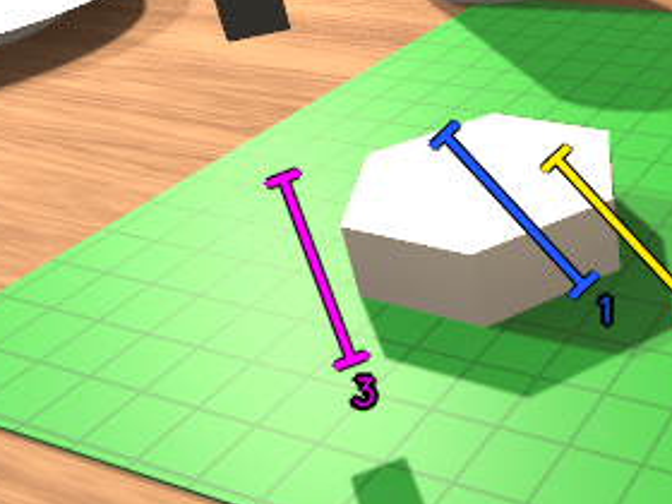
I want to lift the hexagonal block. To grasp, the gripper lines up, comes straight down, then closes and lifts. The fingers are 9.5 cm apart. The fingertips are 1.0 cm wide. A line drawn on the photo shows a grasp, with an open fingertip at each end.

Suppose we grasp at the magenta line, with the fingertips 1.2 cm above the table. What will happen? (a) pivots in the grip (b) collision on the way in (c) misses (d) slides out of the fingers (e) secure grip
c
